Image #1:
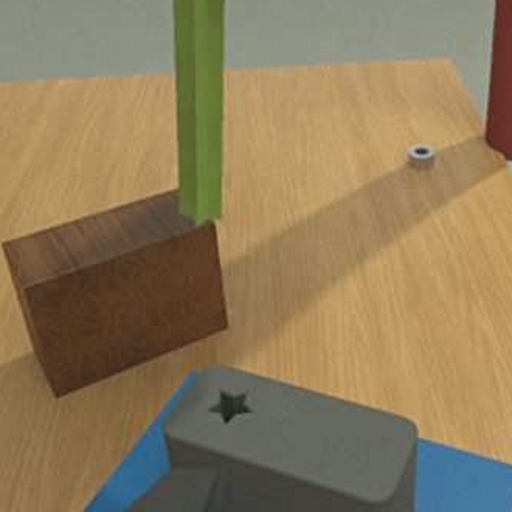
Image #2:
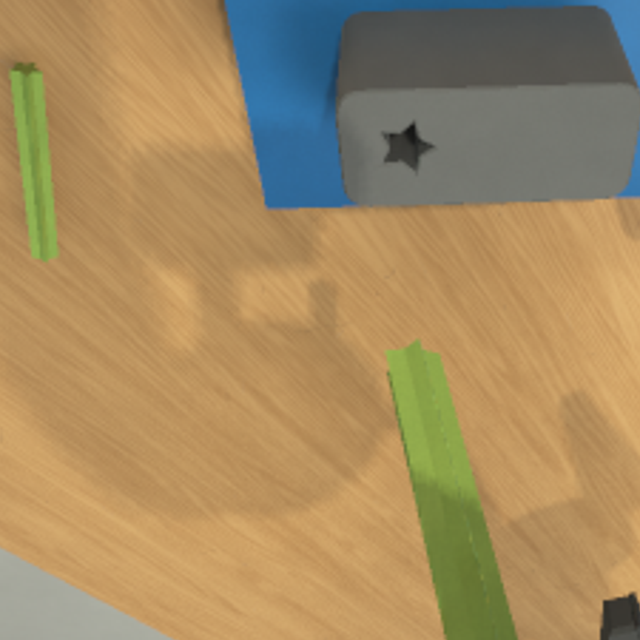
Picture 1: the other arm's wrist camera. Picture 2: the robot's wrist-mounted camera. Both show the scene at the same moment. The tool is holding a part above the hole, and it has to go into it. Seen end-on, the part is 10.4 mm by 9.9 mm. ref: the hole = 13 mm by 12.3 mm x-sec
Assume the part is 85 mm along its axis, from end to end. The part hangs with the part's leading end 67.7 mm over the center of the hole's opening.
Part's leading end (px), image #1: [202, 212]
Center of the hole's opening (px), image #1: [230, 405]
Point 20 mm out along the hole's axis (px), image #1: [223, 354]
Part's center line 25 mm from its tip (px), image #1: [201, 129]
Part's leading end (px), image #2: [410, 358]
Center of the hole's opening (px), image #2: [405, 148]
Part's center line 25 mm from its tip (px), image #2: [438, 473]
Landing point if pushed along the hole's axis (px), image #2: [404, 151]
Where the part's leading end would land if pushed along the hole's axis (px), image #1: [227, 406]
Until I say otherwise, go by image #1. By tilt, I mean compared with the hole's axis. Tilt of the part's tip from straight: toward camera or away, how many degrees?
Away, 9°
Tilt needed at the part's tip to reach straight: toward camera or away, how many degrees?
Toward, 9°
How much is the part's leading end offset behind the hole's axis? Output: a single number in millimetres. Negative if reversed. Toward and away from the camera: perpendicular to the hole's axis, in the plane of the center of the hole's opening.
-0.4
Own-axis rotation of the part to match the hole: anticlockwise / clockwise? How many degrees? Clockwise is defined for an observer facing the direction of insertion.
0°
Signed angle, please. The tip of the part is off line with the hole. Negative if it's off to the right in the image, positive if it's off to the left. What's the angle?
5°
